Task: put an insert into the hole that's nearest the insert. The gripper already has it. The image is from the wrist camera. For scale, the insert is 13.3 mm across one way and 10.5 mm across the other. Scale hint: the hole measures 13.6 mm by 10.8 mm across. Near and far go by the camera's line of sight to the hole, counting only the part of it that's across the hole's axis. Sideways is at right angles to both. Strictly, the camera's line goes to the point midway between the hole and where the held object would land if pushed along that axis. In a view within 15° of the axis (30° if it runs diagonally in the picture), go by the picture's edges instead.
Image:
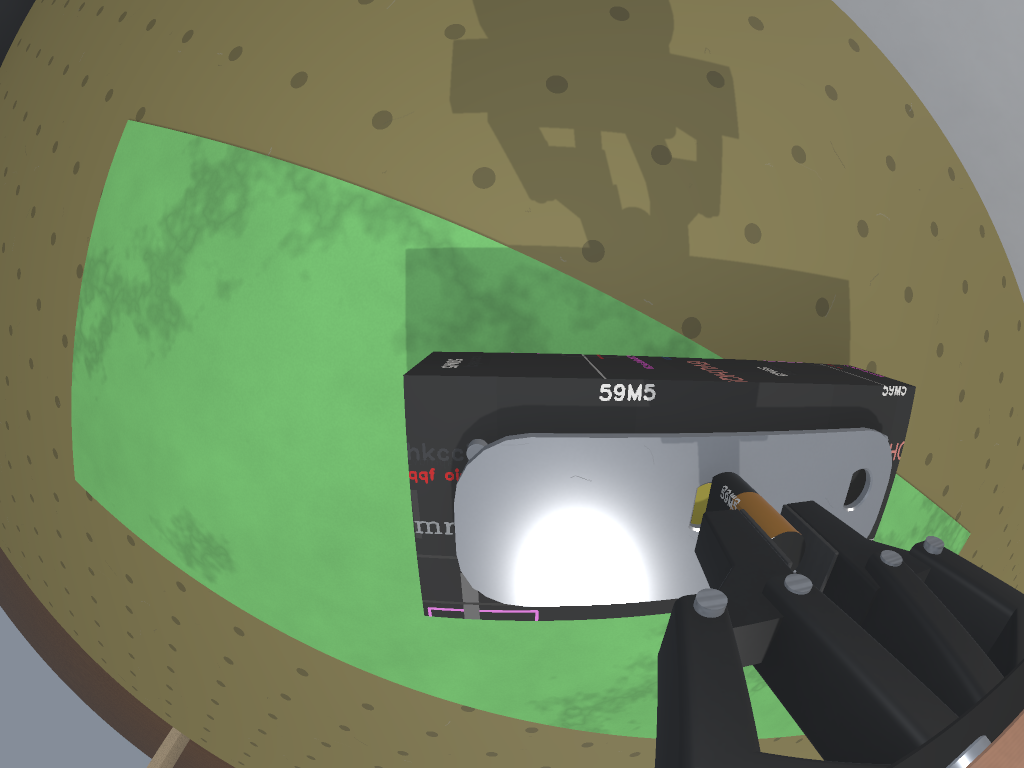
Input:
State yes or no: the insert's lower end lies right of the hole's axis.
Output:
Yes

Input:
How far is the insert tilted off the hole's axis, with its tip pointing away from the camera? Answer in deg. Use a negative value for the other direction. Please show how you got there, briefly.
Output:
If it were straight, the insert would be seen about 39° from end-on
It's seen about 39° from end-on
Its tail end leans 39 - 39 = 0°
Answer: 0

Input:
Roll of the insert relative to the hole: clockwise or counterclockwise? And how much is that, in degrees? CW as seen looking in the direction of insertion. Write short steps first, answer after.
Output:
Across its tip, its midline runs from (716, 519) to (726, 472)
Matched to the hole, that would run from (716, 519) to (726, 472)
So it's rolled about 0°
Answer: 0°

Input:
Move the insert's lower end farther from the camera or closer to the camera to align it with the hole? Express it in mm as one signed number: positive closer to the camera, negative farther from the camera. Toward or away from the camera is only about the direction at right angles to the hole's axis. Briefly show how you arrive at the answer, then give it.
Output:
Tip at (721, 496), hole at (708, 507)
Gap along the axis ≈ 3.2 mm
Pushed straight in, it lands at (716, 490)
Its miss has a component of 6.6 px closer to the camera
Scale that way ≈ 2.93 px/mm
Offset = 6.6 / 2.93 = 2.3 mm
Answer: -2.3
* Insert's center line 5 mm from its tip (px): (730, 505)
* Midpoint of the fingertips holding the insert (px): (758, 526)
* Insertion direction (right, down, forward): [0.01, -0.22, 0.97]
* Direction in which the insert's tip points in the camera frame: [0.01, -0.22, 0.97]
